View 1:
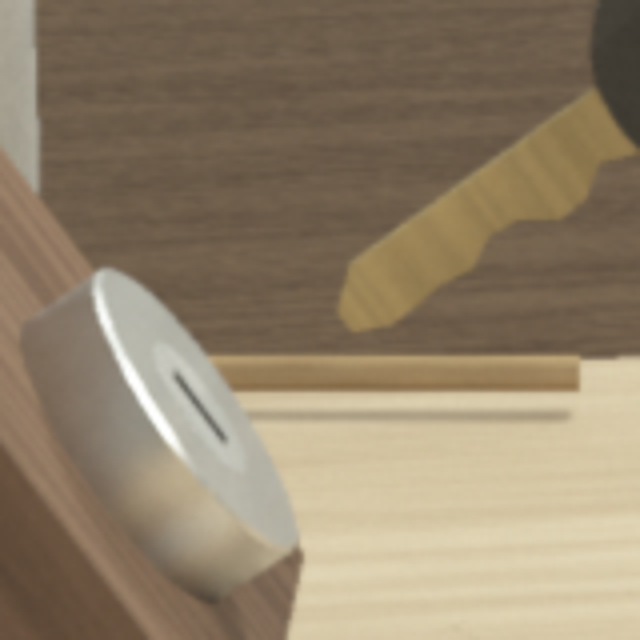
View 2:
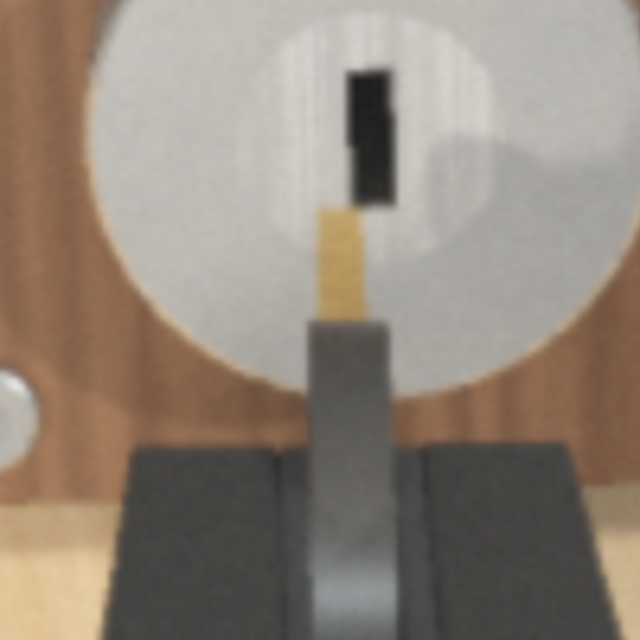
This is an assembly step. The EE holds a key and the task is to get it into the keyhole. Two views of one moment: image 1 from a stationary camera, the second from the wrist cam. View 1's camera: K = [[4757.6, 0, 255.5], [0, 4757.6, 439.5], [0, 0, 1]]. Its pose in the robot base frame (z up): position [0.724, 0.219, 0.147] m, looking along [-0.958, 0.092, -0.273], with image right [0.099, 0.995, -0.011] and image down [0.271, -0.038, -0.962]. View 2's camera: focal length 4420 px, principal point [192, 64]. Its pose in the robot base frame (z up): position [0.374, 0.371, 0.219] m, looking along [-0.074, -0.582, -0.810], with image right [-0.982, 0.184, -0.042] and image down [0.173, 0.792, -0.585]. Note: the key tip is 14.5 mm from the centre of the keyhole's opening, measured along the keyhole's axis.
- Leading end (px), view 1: [345, 319]
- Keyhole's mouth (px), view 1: [199, 408]
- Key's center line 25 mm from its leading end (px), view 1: [596, 140]
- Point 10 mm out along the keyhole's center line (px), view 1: [298, 340]
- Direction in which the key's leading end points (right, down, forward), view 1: [-0.79, 0.56, 0.23]
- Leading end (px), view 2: [339, 258]
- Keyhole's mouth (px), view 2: [371, 139]
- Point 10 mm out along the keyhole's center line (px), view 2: [376, 212]
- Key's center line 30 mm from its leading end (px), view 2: [347, 523]
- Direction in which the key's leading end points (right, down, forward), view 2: [0.02, -0.30, 0.95]
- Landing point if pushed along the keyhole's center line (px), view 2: [333, 149]
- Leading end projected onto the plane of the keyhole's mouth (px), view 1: [201, 418]

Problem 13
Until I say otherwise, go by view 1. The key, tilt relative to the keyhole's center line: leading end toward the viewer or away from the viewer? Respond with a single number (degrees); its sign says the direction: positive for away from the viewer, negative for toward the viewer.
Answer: 1

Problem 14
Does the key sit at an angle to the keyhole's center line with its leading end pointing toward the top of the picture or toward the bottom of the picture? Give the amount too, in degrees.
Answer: Down, 1°

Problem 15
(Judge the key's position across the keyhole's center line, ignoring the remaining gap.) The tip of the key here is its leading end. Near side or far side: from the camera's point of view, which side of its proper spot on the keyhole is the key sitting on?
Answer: Near side

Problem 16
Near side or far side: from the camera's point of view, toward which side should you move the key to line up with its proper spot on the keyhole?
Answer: Far side

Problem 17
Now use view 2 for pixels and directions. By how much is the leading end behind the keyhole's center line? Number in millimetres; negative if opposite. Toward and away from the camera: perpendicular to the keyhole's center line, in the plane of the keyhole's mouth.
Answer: 0
